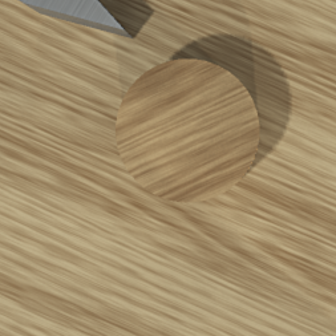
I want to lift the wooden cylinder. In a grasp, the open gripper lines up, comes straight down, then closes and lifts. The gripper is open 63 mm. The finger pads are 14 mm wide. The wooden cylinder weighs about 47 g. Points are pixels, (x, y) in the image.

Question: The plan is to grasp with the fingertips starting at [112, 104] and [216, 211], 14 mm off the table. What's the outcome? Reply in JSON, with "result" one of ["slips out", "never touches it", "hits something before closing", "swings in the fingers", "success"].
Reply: {"result": "success"}
